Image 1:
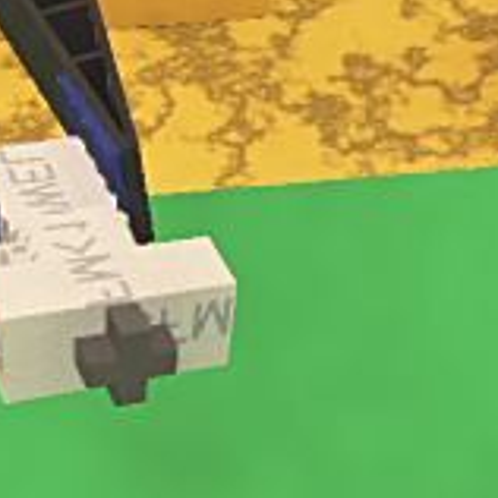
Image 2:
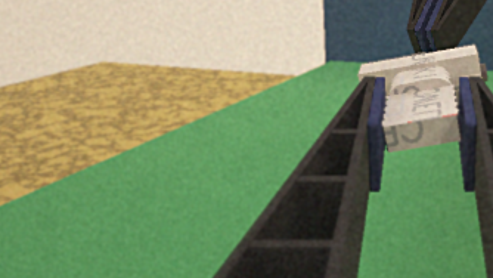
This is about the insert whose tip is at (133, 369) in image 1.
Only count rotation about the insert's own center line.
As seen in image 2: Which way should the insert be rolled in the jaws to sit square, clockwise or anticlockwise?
Clockwise
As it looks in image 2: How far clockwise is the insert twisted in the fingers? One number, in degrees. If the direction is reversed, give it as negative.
-10
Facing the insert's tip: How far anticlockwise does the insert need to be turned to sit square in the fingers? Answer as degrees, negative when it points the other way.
+10
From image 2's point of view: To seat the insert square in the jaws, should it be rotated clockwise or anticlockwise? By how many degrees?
10° clockwise
